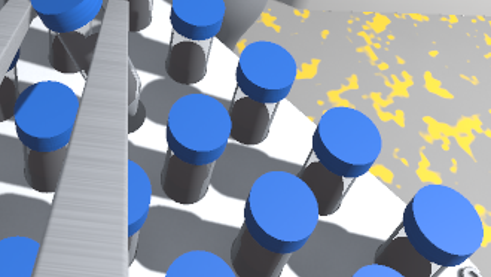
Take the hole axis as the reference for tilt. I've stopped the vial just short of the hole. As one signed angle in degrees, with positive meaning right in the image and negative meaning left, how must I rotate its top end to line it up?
21.1°
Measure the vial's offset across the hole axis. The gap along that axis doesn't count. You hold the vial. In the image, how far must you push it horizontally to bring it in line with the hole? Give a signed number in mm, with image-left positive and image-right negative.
+2.4 mm
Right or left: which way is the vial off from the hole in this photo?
It's off to the right.
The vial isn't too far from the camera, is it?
No, it isn't.
